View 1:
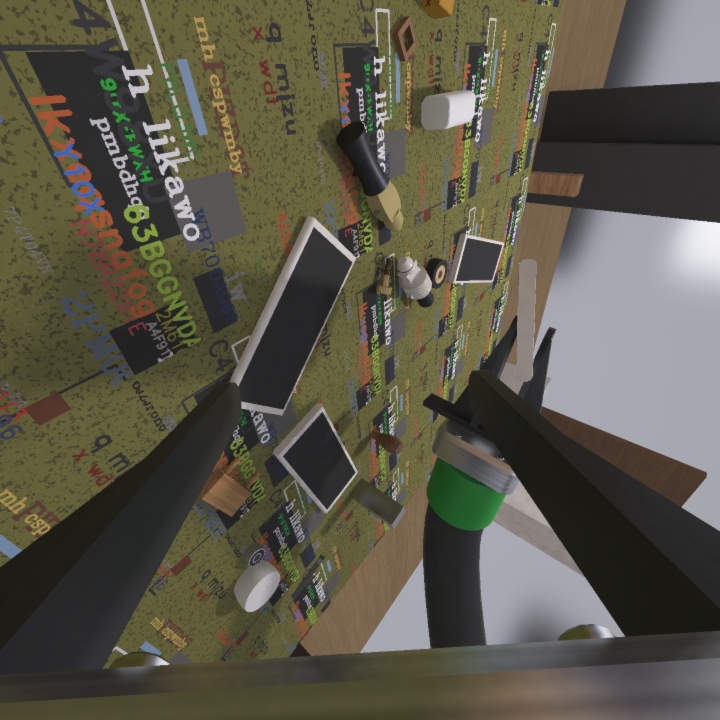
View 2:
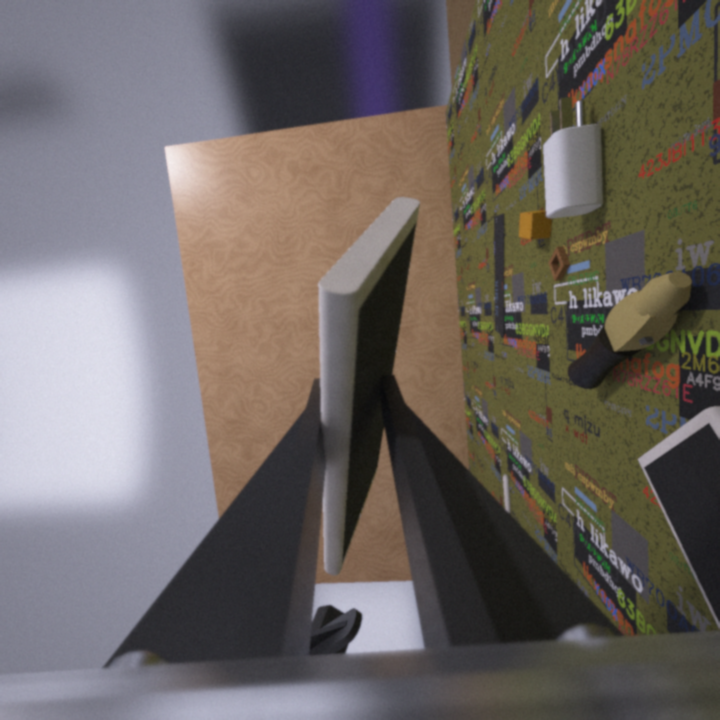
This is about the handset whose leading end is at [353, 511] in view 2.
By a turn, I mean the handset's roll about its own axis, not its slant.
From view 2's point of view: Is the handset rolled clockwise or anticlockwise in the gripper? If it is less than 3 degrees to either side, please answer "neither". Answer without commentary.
clockwise
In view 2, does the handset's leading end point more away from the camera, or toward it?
away
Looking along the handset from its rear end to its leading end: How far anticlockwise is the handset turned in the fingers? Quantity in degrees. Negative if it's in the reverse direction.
-22
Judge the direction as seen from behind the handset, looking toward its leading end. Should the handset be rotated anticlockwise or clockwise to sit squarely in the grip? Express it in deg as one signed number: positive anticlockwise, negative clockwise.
+22
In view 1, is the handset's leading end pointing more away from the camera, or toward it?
toward
